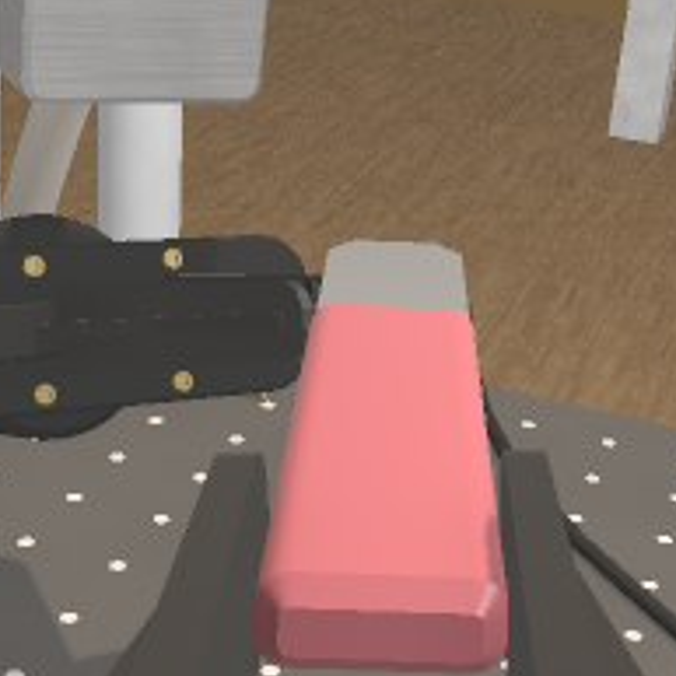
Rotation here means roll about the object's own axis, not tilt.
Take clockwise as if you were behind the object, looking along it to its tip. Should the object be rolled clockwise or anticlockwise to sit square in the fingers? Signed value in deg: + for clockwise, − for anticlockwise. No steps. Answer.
-3

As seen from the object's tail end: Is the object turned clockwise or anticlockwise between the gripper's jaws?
clockwise

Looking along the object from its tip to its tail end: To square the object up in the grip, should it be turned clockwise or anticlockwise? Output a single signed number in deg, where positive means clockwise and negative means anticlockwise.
3
